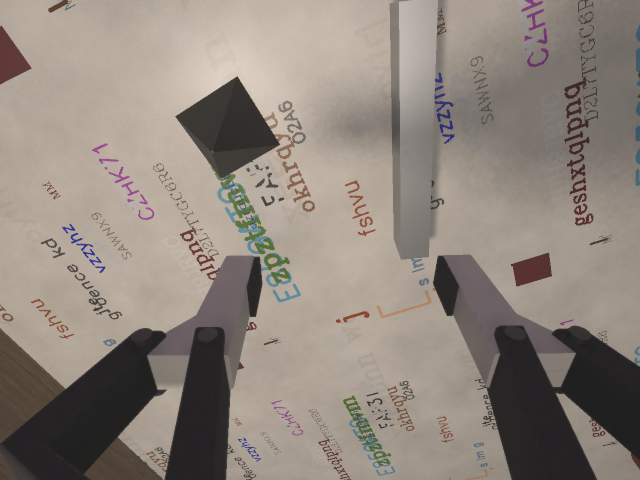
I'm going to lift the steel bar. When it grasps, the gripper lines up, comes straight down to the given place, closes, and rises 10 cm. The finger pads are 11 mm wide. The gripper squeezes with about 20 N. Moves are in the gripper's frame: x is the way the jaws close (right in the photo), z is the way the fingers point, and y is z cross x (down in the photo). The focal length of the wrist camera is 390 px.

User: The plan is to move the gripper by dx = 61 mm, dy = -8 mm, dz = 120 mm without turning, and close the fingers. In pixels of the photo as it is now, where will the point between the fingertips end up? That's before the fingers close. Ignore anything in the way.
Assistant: [437, 142]

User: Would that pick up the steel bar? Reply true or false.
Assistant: true
